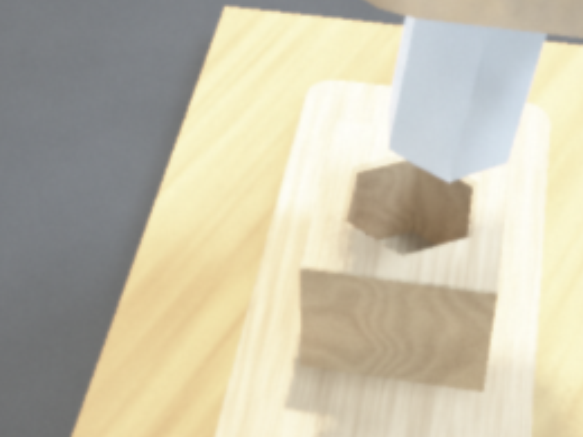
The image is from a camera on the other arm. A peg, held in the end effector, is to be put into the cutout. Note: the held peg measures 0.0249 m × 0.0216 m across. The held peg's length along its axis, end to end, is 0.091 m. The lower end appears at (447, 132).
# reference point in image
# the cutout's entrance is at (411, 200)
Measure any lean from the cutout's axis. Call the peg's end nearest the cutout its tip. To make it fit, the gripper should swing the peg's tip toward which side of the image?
Right
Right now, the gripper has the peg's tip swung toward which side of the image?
Left
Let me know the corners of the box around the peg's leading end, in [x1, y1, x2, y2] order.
[387, 88, 507, 180]
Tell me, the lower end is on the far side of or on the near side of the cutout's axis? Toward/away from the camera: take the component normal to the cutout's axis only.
near side
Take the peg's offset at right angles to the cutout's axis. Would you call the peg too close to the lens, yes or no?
Yes
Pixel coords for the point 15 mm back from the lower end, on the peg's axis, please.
(462, 71)
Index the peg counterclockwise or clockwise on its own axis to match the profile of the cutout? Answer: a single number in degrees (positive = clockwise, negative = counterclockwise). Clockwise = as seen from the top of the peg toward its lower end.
7
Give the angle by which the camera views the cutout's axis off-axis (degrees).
44
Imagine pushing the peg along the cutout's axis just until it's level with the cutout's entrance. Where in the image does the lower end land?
(438, 222)
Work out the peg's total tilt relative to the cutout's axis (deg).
6
